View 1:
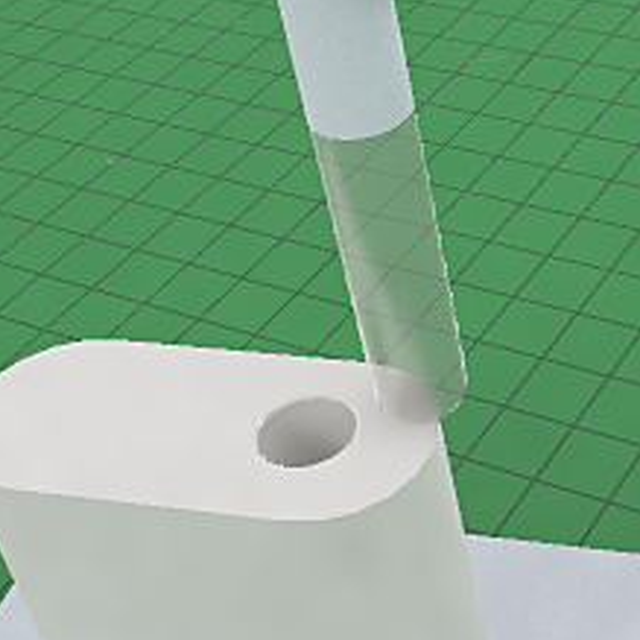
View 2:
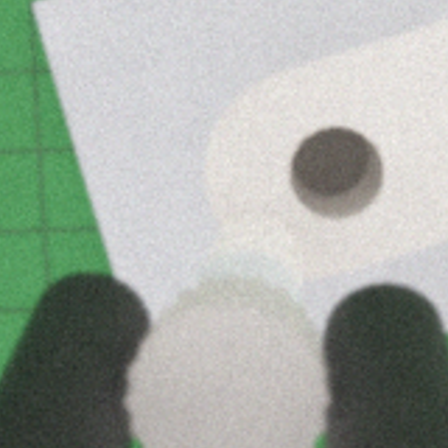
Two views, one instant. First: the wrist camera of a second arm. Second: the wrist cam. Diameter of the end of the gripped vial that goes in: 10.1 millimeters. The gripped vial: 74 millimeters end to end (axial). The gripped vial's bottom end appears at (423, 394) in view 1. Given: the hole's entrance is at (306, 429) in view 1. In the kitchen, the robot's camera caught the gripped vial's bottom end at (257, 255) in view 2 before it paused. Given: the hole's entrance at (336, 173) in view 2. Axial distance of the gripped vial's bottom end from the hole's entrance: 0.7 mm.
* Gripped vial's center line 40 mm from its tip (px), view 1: (353, 78)
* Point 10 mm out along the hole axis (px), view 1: (286, 359)
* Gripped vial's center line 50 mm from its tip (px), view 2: (241, 333)
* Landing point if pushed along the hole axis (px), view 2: (257, 254)
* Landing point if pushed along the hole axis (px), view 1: (424, 399)

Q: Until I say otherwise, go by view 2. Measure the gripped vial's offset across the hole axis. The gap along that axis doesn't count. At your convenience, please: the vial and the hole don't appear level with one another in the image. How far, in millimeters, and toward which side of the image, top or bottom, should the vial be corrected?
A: Toward the top, 9.4 mm

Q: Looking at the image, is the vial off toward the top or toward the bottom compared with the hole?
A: It's off toward the bottom of the image.

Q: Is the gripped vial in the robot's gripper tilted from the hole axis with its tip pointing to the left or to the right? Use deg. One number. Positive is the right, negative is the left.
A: 0
